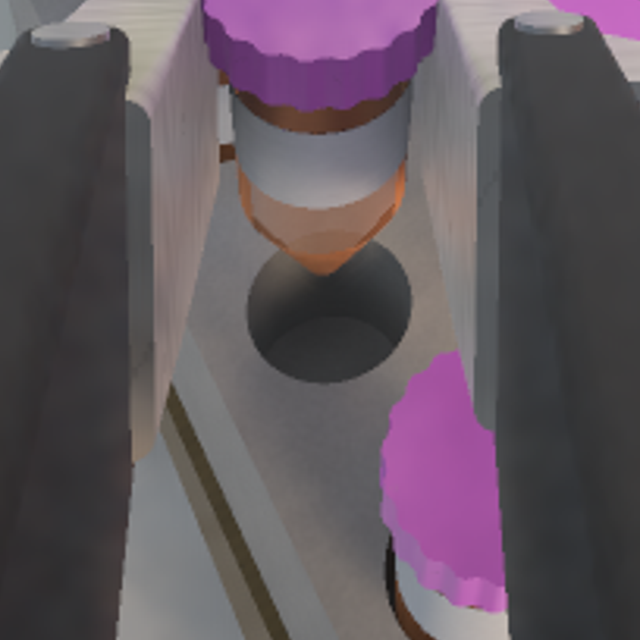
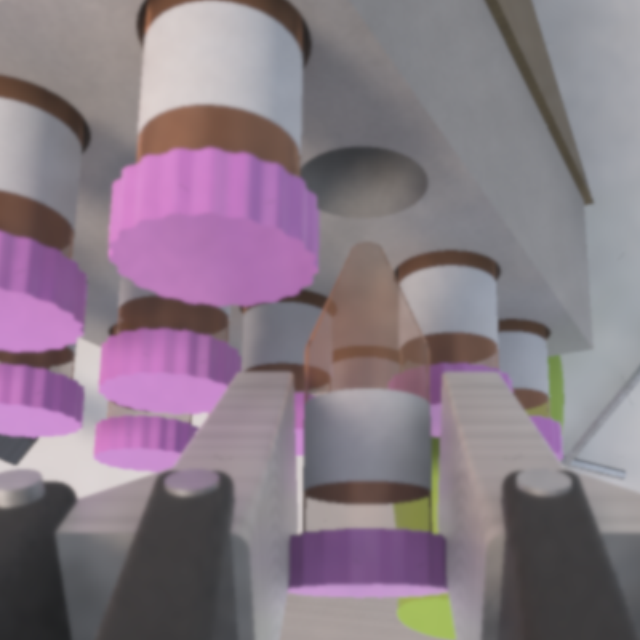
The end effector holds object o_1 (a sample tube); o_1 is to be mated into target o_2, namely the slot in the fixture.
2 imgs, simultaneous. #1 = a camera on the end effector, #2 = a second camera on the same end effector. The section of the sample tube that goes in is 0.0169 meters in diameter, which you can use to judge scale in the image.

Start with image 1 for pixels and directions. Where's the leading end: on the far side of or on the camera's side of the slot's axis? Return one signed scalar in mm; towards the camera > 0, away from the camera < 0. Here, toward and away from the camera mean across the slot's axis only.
-0.3
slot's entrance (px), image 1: (330, 303)
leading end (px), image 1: (323, 257)
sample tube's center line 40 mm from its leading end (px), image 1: (322, 22)
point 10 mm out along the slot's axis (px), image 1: (330, 258)
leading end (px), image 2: (367, 248)
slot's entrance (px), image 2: (361, 185)
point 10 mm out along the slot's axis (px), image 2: (361, 249)
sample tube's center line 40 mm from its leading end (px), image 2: (367, 531)
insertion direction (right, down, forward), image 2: [0.00, -0.97, 0.23]
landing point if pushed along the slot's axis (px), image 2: (367, 186)
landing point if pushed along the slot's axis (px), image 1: (323, 302)
